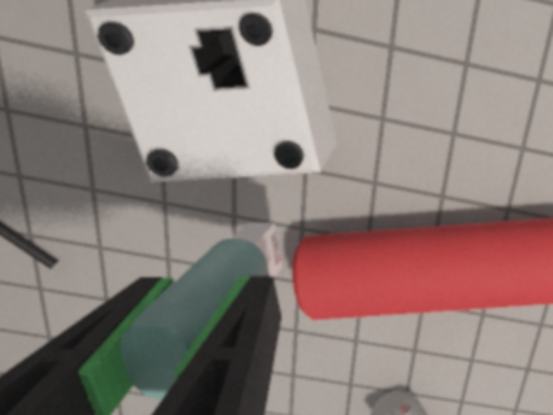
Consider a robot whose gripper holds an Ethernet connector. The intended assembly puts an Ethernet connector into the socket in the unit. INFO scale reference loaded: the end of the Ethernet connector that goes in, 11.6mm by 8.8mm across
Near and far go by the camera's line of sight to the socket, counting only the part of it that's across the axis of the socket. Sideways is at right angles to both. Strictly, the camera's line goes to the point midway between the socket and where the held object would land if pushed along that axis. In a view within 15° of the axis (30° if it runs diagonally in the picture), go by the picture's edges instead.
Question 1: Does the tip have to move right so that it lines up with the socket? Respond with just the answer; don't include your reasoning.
No
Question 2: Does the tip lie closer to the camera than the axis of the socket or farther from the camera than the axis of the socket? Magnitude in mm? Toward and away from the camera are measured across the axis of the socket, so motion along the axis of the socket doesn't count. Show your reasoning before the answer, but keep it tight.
Tip at x=265, y=244, socket at x=222, y=59
Gap along the axis ≈ 2.9 mm
Pushed straight in, it lands at x=268, y=239
Its miss has a component of 114.3 px farther from the camera
Scale that way ≈ 3.77 px/mm
Offset = 114.3 / 3.77 = 30.3 mm
Answer: Farther, 30.3 mm
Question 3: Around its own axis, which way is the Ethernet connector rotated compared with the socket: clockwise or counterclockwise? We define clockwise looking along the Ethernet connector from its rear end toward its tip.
Clockwise
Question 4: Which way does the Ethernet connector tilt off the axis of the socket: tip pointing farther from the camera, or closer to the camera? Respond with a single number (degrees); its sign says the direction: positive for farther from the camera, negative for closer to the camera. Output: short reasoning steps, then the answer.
Tip at x=265, y=244
50 mm back along its center line: x=165, y=355
If it were straight, that would be at x=181, y=381
The difference has a component of 13.7 px closer to the camera
At about 4.19 px/mm, that's 13.7 / 4.19 = 3.3 mm
Its rear end leans asin(3.3 / 50) = 4° that way, so its tip points farther from the camera
Answer: 4
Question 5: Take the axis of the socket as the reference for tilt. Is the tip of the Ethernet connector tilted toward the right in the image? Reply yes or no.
yes
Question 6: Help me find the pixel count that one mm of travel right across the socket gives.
5.3
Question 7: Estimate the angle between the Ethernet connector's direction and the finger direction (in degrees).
4 degrees
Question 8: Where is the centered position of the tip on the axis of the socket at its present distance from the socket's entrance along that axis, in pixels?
x=217, y=63
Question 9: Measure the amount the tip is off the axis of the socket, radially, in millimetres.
43.9 mm
